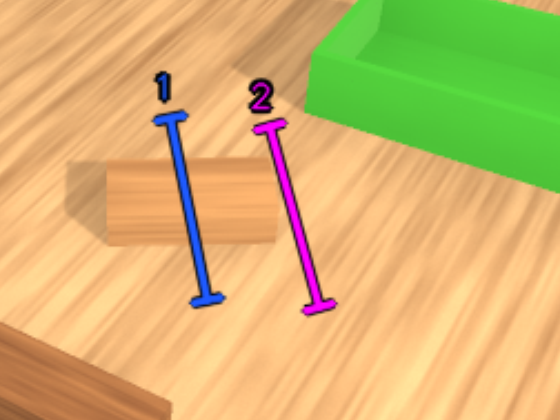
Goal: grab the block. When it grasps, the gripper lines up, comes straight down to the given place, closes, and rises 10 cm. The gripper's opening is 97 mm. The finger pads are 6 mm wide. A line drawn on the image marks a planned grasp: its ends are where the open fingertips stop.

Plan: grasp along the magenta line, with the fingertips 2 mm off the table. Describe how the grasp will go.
The fingers miss it, and close on air.
